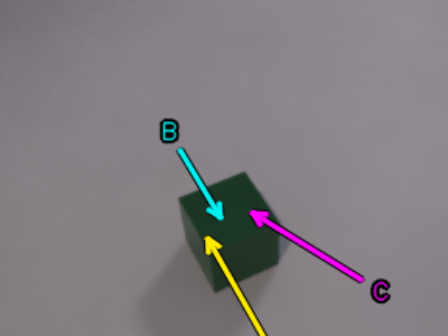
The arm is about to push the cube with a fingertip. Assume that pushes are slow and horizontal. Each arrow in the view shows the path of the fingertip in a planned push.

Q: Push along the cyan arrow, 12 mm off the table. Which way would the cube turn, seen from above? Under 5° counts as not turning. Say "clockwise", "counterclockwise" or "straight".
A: straight
